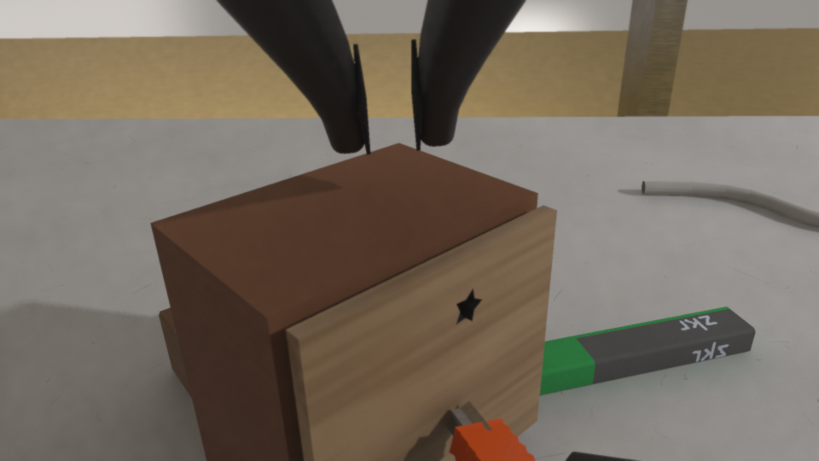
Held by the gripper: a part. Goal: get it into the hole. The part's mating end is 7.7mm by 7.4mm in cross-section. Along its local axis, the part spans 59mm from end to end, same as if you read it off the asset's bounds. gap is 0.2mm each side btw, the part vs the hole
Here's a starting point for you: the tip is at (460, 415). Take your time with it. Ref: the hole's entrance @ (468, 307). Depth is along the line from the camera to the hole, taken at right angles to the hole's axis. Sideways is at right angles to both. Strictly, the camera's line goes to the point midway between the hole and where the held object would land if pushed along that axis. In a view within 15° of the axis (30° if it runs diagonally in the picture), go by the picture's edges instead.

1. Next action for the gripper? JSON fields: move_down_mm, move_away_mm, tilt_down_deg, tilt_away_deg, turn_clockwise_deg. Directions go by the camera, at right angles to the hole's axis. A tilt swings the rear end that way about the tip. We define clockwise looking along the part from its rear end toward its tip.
{"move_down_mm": -20.2, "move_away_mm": -18.2, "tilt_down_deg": -12, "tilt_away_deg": 11, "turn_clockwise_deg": -12}
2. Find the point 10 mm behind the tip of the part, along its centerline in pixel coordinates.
(483, 445)
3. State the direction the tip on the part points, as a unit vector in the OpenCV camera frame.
[-0.42, -0.41, 0.81]
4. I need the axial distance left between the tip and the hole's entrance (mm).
1 mm
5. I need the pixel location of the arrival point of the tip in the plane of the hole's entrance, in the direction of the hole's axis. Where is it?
(456, 412)
